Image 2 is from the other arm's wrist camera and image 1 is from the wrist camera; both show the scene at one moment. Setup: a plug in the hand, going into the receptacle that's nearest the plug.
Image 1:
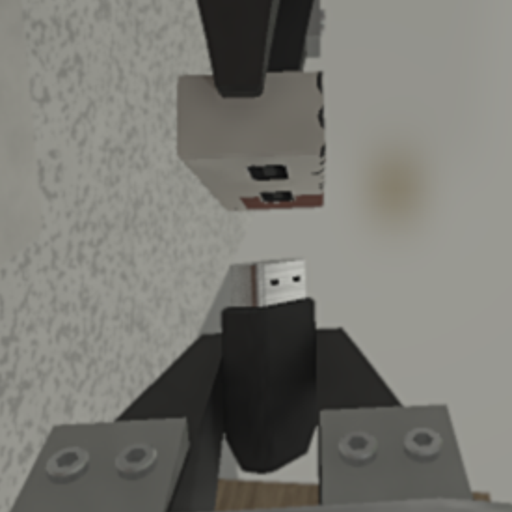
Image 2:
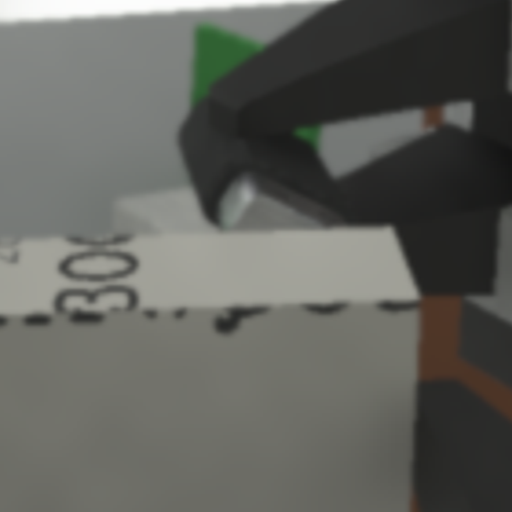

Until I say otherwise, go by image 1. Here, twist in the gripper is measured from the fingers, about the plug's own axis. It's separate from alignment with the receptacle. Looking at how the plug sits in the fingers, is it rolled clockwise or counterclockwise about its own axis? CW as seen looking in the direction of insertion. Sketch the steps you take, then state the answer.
Across its tip, its midline runs from [251, 261] to [285, 260]
Square in the fingers, that would run from [247, 262] to [288, 260]
So it's rolled about 32° counterclockwise
Answer: Counterclockwise
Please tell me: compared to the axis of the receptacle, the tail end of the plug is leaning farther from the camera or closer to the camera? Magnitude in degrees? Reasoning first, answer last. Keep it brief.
If it were straight, the plug would be seen about 86° from end-on
It's seen about 92° from end-on
Its tail end leans 92 - 86 = 6° farther from the camera, so its tip points closer to the camera
Answer: 6° farther
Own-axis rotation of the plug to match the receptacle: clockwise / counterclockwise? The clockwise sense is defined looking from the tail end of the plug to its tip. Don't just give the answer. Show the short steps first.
Across its tip, its midline runs from [251, 261] to [285, 260]
Matched to the receptacle, that would run from [247, 262] to [288, 260]
So it's rolled about 32° counterclockwise
Answer: Clockwise
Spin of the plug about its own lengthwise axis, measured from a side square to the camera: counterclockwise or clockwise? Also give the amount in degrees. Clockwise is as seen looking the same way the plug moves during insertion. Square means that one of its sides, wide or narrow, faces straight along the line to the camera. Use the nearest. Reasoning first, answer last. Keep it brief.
Across its tip, its midline runs from [251, 261] to [285, 260]
Square to the camera, that would run from [247, 262] to [288, 260]
So it's rolled about 36° counterclockwise
Answer: 36° counterclockwise
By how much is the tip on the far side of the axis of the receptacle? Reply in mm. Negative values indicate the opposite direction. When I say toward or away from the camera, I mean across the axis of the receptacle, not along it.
-7.8
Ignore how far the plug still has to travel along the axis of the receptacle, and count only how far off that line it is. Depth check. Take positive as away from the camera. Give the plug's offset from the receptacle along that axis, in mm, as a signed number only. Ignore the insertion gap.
-7.8
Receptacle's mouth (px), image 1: [268, 173]
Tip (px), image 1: [268, 261]
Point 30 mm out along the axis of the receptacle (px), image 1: [271, 323]
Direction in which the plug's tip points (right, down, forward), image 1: [-0.05, -0.99, 0.11]
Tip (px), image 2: [294, 245]
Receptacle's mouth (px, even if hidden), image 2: [240, 327]
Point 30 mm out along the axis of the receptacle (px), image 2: [223, 207]
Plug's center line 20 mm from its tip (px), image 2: [261, 176]
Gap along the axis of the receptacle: 18.5 mm
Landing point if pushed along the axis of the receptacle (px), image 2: [312, 323]
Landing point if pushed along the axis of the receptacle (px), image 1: [266, 165]
